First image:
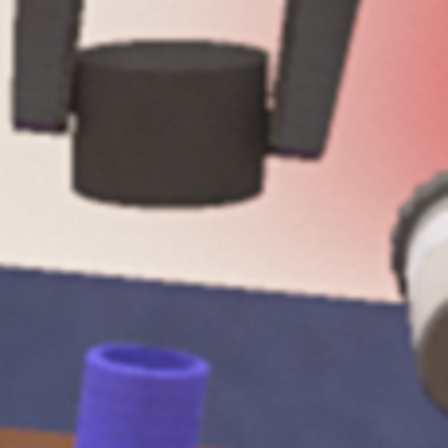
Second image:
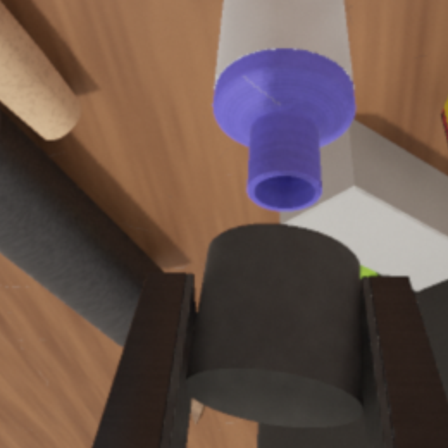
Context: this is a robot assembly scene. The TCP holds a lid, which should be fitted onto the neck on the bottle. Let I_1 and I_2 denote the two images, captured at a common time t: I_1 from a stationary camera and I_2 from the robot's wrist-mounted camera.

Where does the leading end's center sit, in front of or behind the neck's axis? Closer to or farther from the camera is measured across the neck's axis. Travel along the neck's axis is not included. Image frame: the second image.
in front
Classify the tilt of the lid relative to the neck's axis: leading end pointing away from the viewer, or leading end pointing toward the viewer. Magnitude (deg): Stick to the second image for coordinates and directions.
toward, 2°
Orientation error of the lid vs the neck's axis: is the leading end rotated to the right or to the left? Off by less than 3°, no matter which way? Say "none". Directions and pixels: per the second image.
right
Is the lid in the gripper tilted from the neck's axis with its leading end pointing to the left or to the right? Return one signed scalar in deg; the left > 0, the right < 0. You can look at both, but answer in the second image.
-5
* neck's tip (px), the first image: (147, 359)
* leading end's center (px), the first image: (167, 191)
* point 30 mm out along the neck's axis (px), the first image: (191, 31)
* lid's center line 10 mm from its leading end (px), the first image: (171, 84)
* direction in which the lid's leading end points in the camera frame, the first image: [0.03, 0.94, 0.33]
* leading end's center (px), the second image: (283, 258)
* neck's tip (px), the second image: (284, 192)
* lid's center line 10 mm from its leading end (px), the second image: (275, 365)
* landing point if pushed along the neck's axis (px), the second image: (283, 149)
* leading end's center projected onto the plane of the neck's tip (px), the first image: (148, 333)
